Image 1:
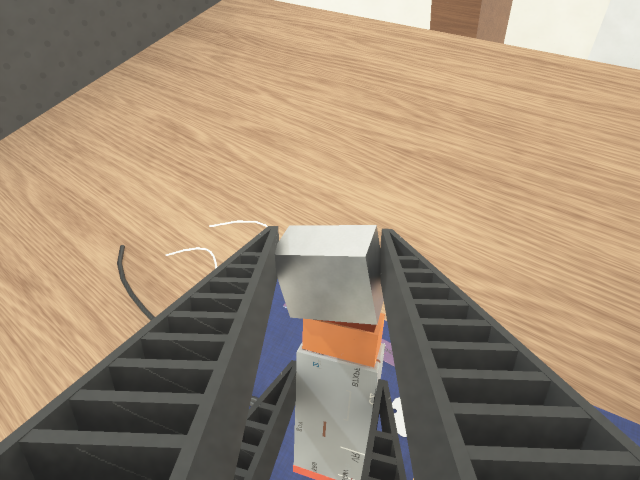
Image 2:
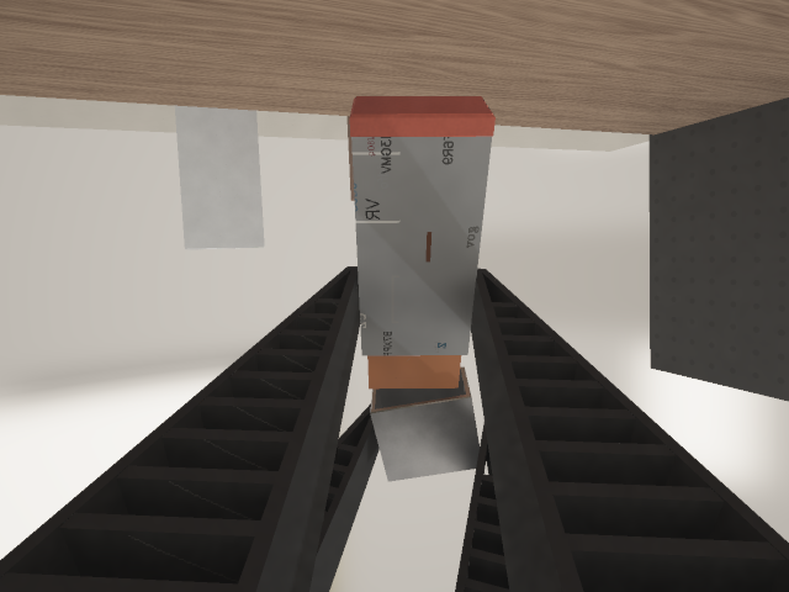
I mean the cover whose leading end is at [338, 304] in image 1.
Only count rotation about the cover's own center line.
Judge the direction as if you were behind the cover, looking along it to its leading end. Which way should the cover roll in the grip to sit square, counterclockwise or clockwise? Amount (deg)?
Counterclockwise, 15.9°
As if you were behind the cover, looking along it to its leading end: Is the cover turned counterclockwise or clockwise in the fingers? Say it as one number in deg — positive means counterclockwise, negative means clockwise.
-15.9
